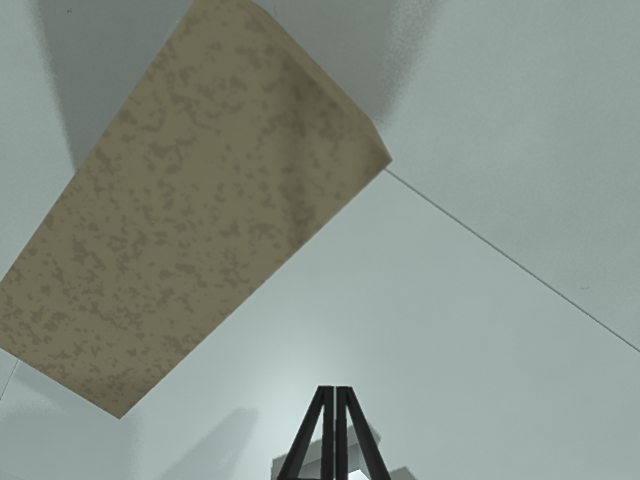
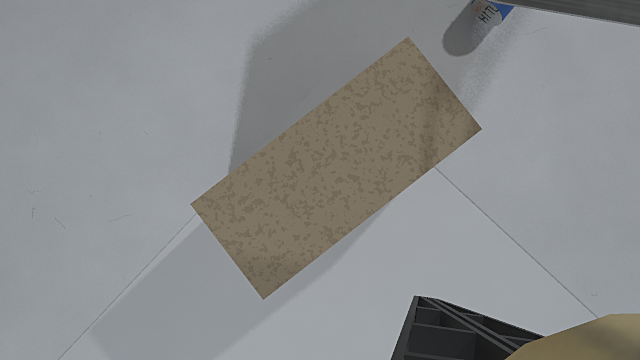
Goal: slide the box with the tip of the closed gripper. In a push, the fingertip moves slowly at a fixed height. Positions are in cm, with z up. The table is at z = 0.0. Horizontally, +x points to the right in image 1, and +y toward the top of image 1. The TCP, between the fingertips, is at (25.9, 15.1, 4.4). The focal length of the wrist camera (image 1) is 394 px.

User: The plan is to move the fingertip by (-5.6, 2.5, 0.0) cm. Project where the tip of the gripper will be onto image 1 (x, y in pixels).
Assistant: (104, 307)

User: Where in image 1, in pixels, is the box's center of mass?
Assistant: (193, 211)

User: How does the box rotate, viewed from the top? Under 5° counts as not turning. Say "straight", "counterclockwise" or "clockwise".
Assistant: clockwise

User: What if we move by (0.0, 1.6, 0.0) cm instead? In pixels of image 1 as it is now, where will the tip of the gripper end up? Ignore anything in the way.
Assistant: (336, 343)

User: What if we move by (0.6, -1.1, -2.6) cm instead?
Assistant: (353, 356)
